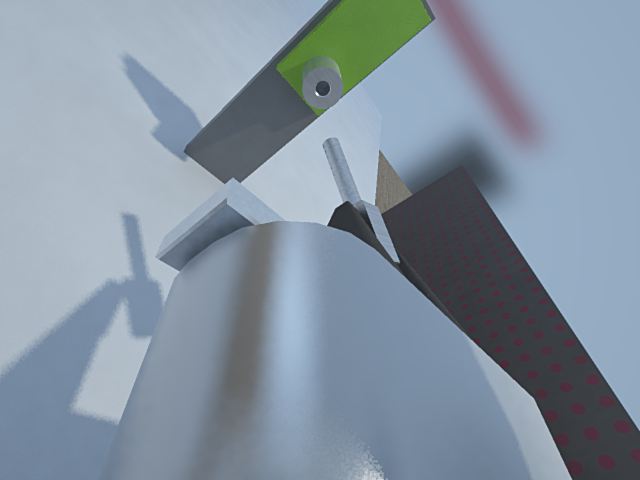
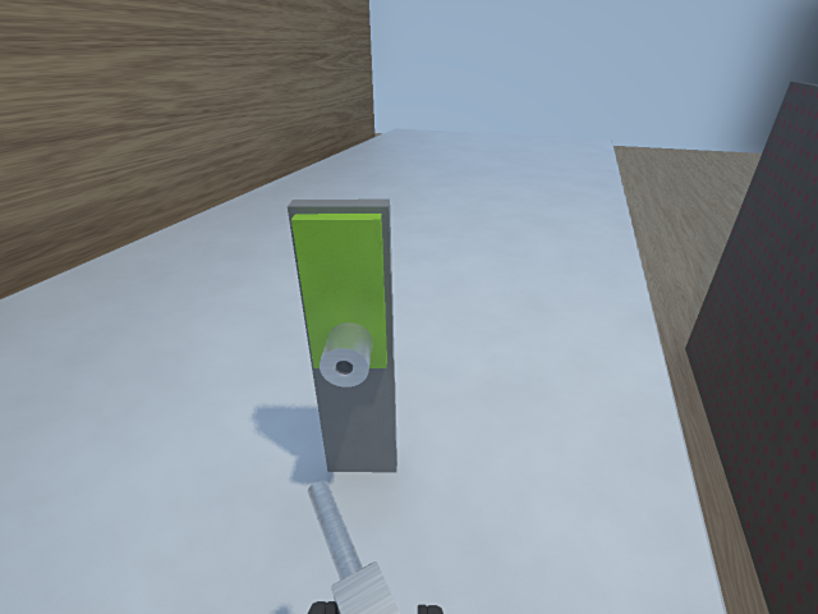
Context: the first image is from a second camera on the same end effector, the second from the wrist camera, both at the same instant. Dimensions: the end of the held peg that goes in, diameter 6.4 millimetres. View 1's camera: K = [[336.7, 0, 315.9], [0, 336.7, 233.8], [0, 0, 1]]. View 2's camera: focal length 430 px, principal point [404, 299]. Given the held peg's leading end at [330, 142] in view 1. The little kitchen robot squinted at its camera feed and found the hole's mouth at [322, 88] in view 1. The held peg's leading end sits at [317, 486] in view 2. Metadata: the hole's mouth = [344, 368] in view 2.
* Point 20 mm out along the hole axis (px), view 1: [324, 104]
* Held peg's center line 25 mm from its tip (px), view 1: [351, 199]
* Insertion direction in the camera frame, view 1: [-0.03, -0.68, 0.73]
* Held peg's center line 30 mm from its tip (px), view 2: [356, 585]
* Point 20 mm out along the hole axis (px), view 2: [336, 402]
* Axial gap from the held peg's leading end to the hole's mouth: 56.2 mm
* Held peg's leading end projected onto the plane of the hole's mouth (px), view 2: [344, 367]
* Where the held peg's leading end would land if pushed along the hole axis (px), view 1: [323, 88]
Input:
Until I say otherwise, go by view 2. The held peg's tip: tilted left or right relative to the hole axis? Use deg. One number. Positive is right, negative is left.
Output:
-30
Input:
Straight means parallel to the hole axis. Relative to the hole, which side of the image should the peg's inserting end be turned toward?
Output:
Right
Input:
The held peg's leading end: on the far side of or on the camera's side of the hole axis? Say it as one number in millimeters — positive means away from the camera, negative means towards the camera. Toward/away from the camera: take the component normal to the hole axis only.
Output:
-0.4
